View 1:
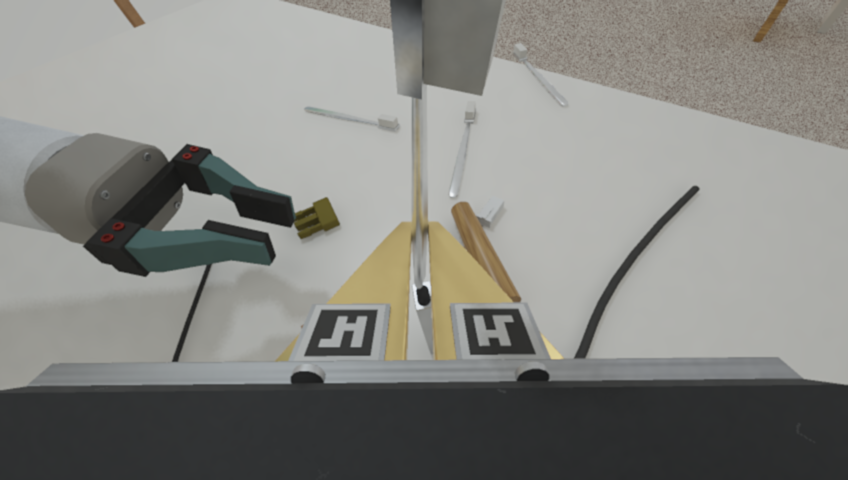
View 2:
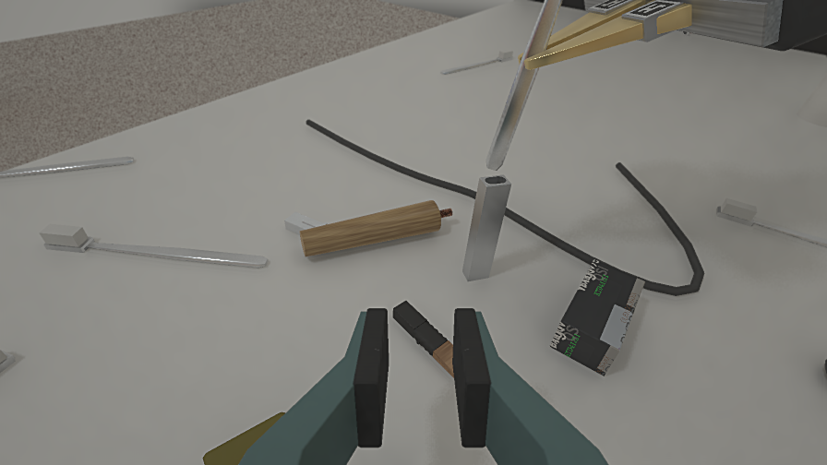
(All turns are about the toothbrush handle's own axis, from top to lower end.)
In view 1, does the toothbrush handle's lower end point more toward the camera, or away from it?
Away
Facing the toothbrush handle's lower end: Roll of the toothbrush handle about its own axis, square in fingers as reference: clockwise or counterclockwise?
Counterclockwise
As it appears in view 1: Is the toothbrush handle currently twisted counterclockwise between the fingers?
No
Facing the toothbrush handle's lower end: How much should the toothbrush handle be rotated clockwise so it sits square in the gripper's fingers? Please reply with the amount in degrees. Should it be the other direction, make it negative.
16.2
